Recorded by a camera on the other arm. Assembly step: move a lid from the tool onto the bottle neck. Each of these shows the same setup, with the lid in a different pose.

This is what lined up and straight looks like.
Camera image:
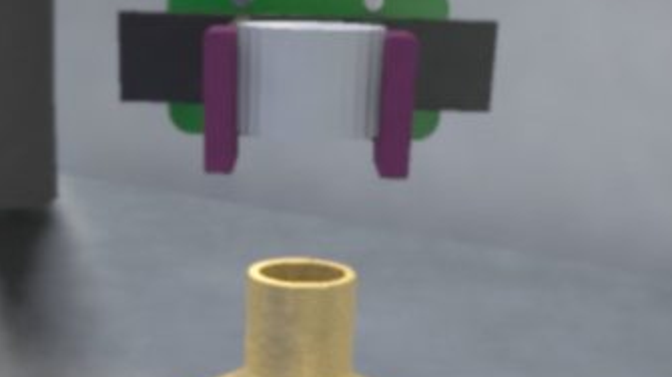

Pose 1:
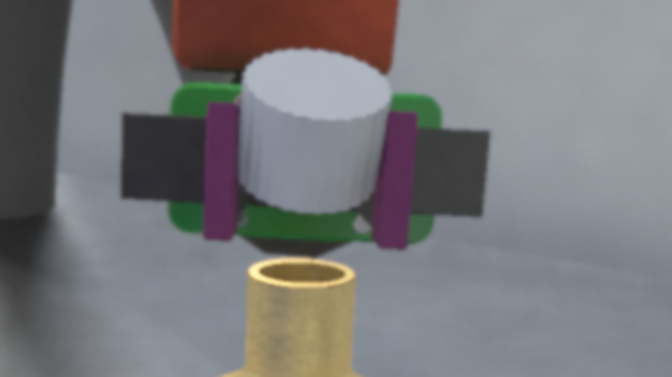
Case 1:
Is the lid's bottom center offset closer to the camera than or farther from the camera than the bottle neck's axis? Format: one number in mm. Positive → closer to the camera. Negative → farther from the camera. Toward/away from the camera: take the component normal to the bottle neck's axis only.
0.0
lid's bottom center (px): (305, 174)
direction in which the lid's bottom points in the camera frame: [-0.10, 0.72, 0.69]

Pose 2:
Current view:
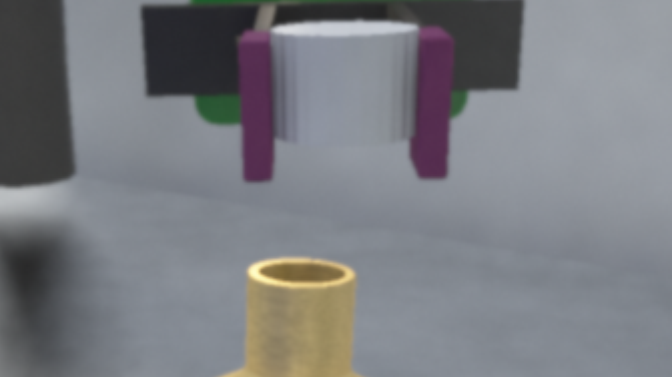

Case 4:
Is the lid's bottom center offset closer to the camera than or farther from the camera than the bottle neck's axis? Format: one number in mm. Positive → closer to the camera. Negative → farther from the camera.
-0.4
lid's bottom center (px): (343, 133)
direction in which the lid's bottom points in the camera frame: [0.02, 0.91, 0.42]

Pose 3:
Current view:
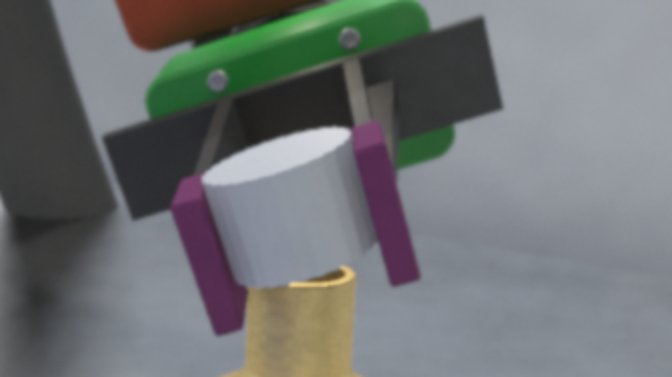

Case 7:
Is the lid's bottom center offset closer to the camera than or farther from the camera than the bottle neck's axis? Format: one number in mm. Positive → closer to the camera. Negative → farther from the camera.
18.4
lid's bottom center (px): (306, 256)
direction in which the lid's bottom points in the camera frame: [0.30, 0.86, 0.41]

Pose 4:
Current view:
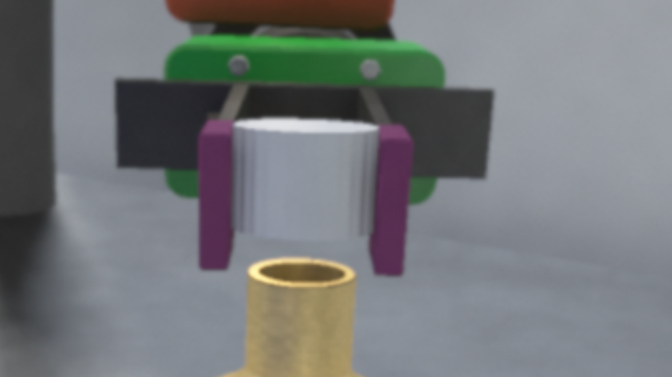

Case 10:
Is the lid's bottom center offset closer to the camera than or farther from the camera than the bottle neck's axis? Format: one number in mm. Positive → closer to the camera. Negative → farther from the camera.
6.4
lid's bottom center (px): (302, 228)
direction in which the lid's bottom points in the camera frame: [-0.03, 0.94, 0.34]

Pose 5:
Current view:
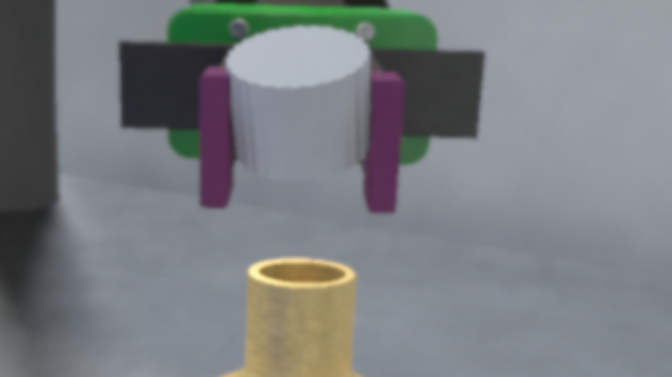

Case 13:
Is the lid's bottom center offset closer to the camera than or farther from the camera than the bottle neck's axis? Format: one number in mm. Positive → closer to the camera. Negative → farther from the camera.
-10.0
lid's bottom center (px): (303, 146)
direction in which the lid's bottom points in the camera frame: [0.08, 0.74, 0.67]
